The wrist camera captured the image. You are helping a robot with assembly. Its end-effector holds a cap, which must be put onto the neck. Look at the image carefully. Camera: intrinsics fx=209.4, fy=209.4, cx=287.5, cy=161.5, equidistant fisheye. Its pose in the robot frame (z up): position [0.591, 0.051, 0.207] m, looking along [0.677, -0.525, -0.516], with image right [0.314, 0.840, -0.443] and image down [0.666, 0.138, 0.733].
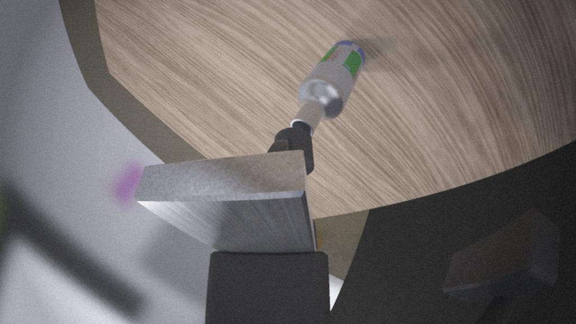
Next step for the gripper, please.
Swing the cap's tail end 24° left and 10° away from the camera, pivoting on its leading end. Move the cap 0.6 mm right and 1.0 mm away from the camera. Then guide it straight on.
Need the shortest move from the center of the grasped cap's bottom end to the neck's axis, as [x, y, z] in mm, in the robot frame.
[1.2, -0.2, 0.0]
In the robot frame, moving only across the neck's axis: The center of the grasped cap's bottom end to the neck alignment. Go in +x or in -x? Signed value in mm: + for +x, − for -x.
1.2
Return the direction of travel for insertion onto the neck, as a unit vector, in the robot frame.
[0.00, 0.00, -1.00]
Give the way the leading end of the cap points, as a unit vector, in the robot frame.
[-0.15, -0.42, -0.90]
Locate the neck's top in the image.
(301, 128)
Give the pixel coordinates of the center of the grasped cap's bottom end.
(293, 139)
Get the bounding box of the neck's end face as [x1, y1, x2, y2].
[290, 118, 313, 138]
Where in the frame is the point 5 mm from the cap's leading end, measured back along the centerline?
(293, 147)
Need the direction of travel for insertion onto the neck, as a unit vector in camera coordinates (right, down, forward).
[0.44, -0.73, 0.52]
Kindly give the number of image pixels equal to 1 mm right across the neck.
1.7
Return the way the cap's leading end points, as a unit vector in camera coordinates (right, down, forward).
[0.00, -0.81, 0.58]
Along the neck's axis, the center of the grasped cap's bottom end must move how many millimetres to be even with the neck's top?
10.8 mm
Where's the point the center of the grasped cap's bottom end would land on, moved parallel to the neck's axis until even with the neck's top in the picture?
(301, 127)
